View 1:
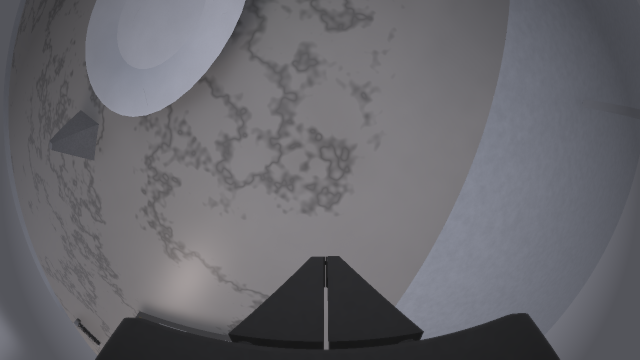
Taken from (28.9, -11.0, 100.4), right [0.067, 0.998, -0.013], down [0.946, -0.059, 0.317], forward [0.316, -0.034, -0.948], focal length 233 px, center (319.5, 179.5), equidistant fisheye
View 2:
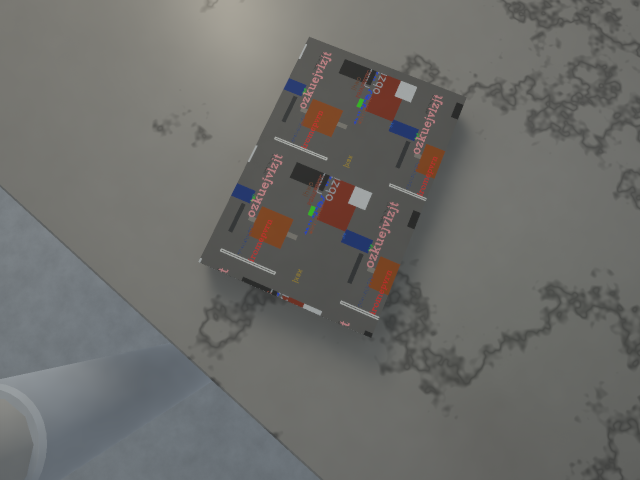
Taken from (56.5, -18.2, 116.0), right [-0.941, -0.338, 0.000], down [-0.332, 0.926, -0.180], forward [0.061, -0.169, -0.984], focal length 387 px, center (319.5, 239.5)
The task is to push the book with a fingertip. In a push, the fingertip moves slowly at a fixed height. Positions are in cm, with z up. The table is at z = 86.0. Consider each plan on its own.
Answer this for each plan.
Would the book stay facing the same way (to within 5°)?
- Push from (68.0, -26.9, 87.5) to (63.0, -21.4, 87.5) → No
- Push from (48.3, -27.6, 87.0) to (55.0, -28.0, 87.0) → Yes
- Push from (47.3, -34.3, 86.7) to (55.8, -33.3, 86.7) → No
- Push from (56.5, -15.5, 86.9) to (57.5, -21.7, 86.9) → Yes
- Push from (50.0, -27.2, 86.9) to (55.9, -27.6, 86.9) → Yes
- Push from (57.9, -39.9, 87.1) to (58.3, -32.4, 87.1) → Yes
